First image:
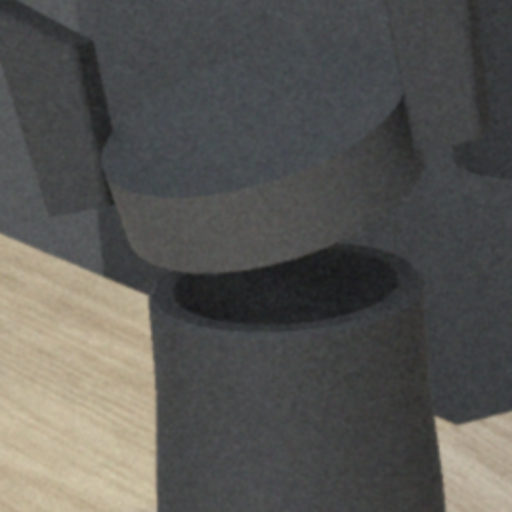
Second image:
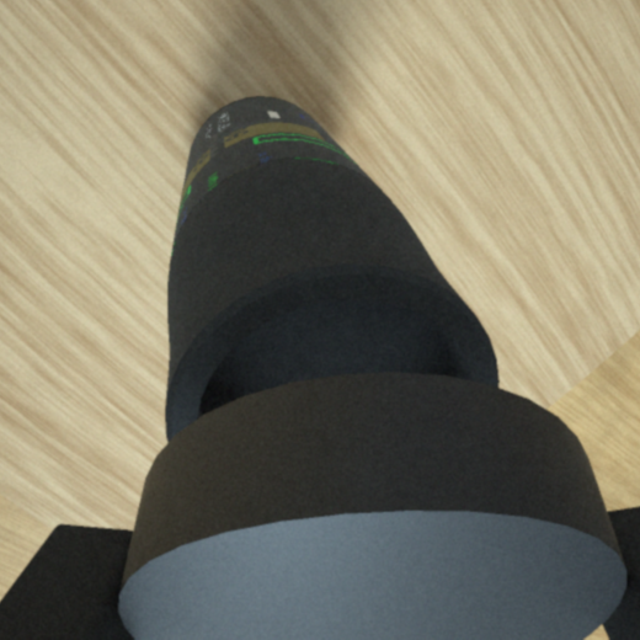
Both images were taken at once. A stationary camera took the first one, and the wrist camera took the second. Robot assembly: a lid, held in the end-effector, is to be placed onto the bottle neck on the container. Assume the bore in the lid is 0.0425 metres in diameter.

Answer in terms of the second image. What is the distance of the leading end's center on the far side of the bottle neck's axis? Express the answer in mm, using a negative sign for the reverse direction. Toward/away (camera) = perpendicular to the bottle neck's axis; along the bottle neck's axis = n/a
1.6
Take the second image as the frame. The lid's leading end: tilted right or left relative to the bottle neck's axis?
right
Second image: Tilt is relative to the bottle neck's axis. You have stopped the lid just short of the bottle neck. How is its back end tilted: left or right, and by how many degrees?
Left, 12°
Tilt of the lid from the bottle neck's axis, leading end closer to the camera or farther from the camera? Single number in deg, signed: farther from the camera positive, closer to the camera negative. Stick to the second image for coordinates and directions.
-9
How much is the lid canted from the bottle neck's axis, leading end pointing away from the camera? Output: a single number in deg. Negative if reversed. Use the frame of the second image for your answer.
-9
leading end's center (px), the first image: (276, 191)
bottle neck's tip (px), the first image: (285, 284)
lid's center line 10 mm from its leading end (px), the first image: (257, 131)
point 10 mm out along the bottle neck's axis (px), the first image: (281, 220)
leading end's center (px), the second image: (369, 528)
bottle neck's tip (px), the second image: (340, 427)
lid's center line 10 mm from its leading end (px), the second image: (374, 617)
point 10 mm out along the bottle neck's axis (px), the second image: (358, 483)
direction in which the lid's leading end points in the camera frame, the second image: [-0.01, -0.57, 0.82]
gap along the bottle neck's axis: 15.0 mm
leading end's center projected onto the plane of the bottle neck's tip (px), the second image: (340, 438)
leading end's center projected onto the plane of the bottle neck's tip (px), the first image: (283, 288)
